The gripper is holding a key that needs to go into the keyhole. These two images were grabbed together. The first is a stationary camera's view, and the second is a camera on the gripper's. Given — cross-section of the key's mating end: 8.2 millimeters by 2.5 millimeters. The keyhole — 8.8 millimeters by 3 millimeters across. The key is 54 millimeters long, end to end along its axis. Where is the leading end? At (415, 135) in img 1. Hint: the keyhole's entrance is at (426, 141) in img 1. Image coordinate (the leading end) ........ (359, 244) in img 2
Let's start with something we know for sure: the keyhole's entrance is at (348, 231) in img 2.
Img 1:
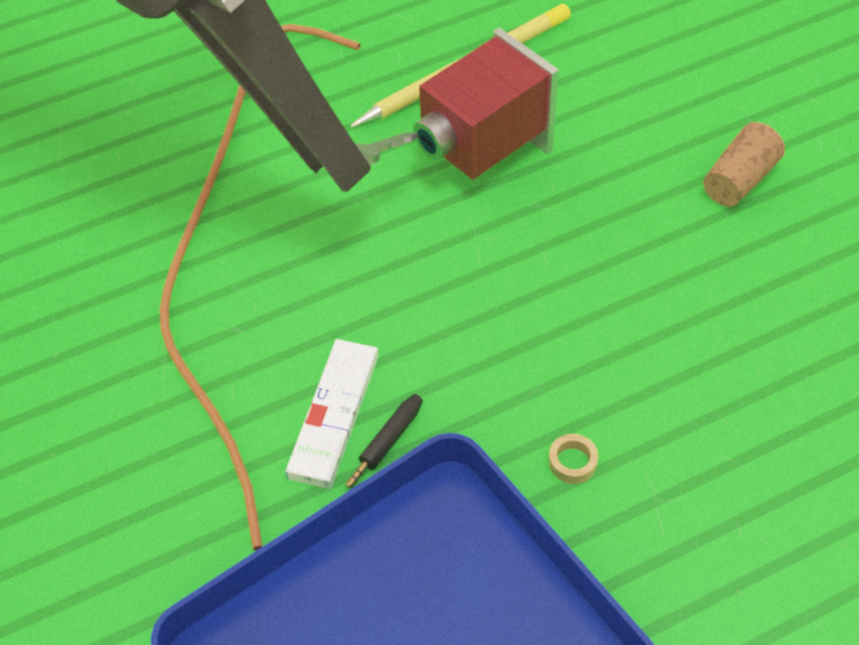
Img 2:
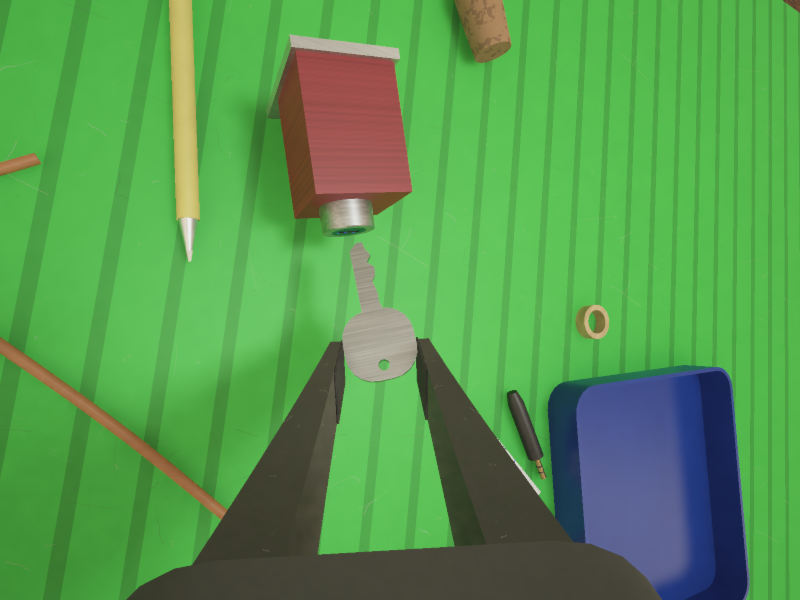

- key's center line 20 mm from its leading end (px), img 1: (383, 145)
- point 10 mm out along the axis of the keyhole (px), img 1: (411, 151)
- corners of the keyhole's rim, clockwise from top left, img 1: (420, 134), (432, 143), (432, 148), (421, 138)
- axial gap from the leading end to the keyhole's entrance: 6.8 mm
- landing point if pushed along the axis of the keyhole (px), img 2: (356, 226)
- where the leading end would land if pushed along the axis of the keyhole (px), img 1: (426, 128)
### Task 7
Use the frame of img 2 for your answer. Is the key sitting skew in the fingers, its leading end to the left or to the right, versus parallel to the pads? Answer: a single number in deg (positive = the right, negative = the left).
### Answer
-9.7
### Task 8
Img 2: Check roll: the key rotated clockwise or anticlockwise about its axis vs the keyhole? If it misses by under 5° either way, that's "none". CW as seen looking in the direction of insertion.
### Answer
anticlockwise
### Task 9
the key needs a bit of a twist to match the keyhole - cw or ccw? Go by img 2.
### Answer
cw
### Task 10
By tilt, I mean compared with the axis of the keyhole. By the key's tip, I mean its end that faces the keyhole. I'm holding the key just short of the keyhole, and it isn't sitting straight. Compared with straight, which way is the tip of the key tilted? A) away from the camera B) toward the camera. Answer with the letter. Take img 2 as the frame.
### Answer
A
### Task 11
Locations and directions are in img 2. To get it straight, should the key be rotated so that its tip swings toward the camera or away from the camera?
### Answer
Toward the camera
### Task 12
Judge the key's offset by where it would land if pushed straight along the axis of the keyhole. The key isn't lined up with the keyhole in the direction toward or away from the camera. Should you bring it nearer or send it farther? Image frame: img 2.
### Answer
Farther
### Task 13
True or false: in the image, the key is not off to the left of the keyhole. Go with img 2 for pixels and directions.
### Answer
True
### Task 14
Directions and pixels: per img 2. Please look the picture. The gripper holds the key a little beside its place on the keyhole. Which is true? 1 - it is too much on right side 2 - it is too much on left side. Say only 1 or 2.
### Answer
1
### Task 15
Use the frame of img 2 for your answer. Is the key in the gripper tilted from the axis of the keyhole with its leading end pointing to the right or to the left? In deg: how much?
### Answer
3.2° left
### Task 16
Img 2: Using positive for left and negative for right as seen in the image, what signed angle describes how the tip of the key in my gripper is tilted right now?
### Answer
3.2°
